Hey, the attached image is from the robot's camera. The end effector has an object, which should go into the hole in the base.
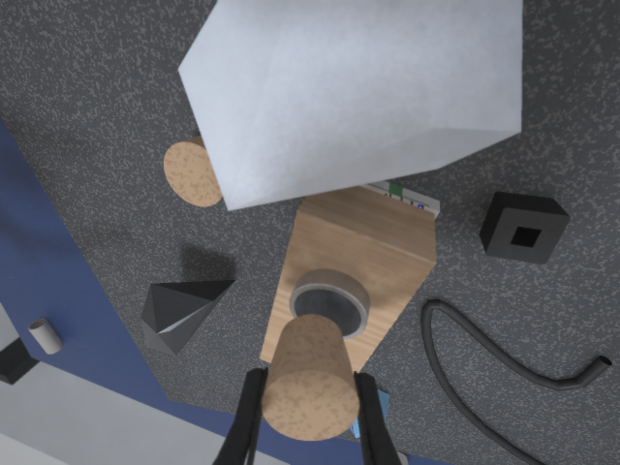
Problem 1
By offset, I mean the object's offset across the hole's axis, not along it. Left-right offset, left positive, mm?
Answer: 2.4 mm

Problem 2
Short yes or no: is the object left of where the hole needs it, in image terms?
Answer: Yes

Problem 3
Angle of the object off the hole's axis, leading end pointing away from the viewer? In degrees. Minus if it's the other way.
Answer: 17.2

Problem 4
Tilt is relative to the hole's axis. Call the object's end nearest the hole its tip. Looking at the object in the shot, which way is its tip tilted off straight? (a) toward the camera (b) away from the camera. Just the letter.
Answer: b

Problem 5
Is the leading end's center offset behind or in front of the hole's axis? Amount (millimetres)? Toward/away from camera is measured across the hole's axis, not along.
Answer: 2.7 mm behind

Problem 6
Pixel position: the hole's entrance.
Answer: (326, 314)

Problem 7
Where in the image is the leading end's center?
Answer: (311, 340)

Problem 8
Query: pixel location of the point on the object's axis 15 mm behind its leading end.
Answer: (310, 372)

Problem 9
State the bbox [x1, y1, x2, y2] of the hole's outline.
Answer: [294, 289, 361, 336]

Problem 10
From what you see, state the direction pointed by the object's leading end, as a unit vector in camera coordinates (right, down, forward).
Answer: [0.01, -0.38, 0.93]

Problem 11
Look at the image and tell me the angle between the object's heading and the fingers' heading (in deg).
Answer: 0.0

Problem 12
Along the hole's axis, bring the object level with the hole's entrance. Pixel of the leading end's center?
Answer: (319, 316)

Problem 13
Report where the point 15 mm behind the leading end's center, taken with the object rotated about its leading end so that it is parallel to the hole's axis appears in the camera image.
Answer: (298, 378)

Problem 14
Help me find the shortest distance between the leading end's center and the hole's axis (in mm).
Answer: 3.6
